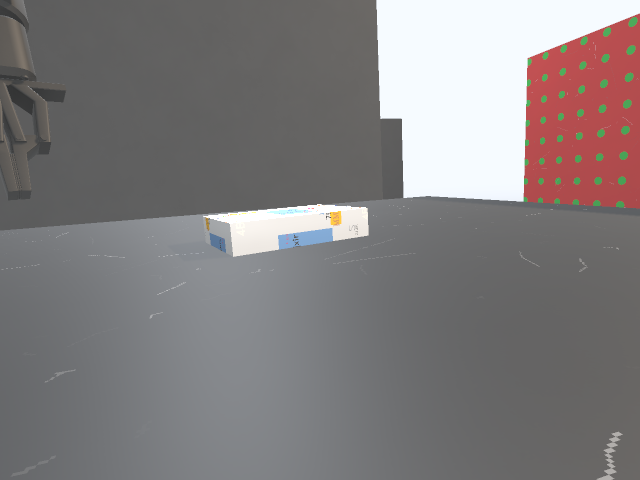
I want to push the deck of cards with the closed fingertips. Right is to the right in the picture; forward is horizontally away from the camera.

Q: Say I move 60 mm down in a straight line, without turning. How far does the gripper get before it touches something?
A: About 40 mm
